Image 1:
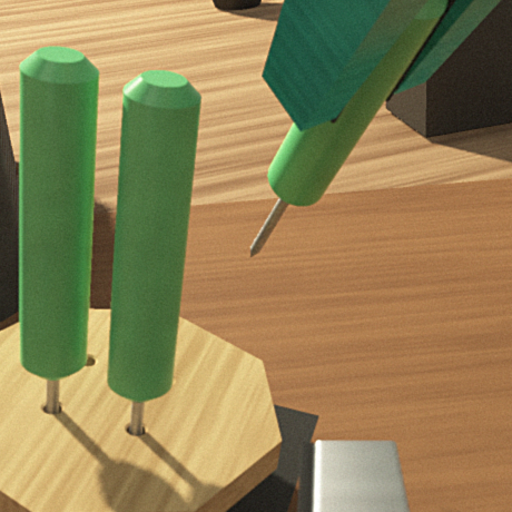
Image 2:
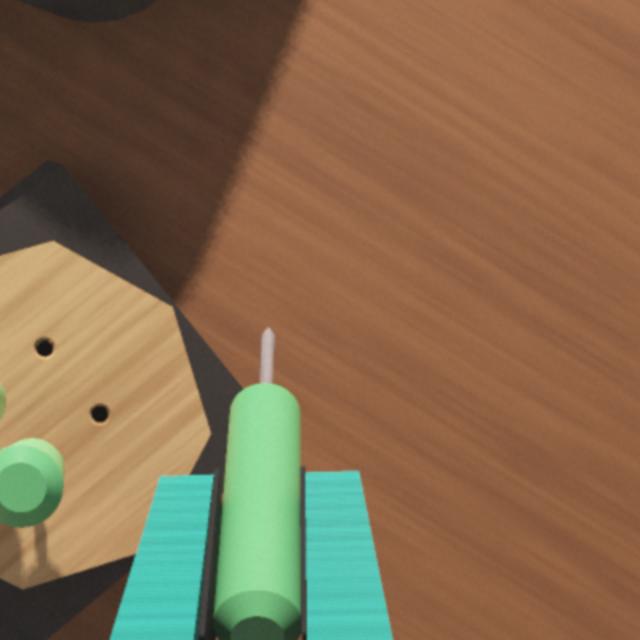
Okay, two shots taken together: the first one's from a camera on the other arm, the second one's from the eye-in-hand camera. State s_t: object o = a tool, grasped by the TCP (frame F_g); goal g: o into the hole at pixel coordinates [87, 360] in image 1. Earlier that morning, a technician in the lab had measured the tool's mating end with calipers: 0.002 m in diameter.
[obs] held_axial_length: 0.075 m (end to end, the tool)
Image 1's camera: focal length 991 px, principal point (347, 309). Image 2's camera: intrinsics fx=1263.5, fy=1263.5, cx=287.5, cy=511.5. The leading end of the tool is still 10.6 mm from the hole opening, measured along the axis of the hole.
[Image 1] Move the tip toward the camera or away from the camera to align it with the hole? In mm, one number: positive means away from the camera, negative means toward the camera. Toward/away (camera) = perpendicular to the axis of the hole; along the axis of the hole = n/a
-22.4

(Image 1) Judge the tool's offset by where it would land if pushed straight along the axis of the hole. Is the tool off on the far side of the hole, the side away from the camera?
Yes
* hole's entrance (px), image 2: (44, 348)
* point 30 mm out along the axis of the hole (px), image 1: (94, 201)
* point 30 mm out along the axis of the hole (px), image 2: (40, 336)

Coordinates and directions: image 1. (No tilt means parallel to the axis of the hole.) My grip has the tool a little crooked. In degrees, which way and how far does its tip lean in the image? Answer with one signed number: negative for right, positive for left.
9.8°
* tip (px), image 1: (251, 256)
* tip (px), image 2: (268, 328)
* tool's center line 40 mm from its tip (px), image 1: (323, 135)
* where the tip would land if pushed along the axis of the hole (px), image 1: (244, 304)
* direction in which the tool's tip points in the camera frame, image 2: [0.00, -0.57, 0.82]
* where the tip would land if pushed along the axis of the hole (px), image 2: (258, 332)

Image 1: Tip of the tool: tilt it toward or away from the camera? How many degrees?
Toward, 30.5°

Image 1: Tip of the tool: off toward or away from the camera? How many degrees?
Away, 30.5°
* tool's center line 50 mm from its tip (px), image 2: (262, 508)

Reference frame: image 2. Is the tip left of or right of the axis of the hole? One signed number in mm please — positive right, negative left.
34.8

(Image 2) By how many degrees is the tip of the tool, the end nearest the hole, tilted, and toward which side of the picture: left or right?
8.6° to the right
